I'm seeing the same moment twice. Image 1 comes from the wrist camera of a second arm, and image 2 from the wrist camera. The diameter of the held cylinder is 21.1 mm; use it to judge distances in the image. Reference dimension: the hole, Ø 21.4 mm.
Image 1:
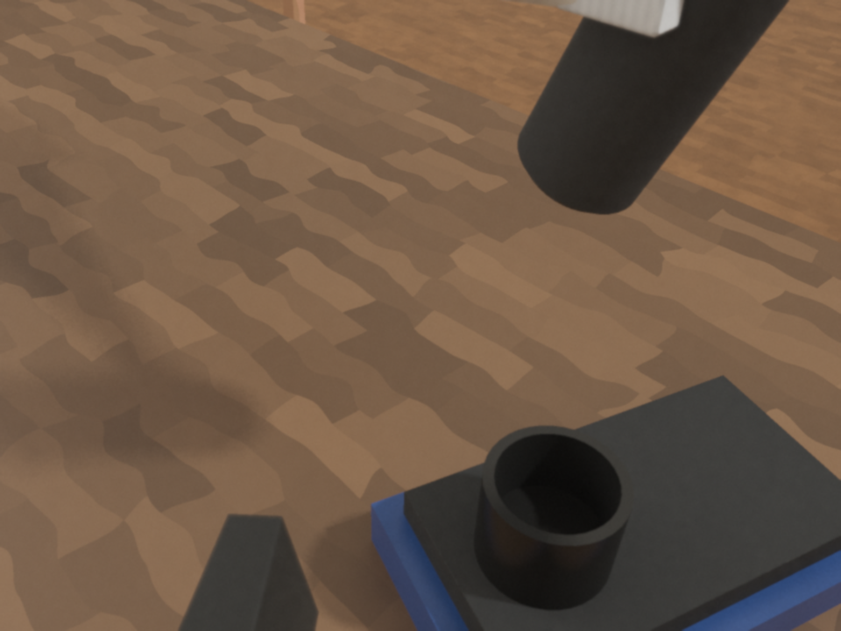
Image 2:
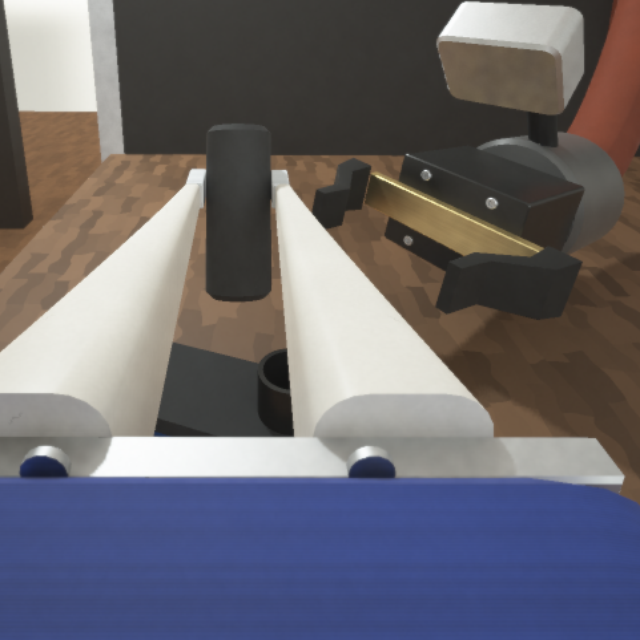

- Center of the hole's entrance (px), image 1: (557, 481)
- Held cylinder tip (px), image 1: (573, 172)
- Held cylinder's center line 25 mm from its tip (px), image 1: (657, 43)
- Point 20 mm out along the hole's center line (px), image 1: (576, 396)
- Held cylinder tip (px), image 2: (238, 296)
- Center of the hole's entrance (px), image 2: (291, 369)
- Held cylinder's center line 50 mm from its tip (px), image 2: (238, 142)
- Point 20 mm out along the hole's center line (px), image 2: (292, 324)
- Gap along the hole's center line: 43.6 mm
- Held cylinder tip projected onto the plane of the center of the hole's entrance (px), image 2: (239, 406)
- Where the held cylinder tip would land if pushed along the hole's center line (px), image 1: (537, 371)
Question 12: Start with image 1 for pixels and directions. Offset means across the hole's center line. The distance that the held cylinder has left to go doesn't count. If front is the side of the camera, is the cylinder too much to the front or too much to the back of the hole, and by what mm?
Too much to the back, 25.8 mm.
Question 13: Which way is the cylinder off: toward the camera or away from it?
Away from the camera, 25.8 mm.
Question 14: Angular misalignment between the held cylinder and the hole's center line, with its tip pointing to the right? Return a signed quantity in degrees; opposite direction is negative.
-19
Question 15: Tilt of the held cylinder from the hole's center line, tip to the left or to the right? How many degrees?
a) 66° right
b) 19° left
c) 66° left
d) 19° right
b
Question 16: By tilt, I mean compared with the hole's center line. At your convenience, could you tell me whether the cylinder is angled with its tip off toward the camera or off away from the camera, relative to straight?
Away
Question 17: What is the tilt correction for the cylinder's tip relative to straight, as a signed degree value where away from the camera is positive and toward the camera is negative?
-11°
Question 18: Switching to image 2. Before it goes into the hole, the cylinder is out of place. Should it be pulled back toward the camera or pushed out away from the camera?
Pushed out
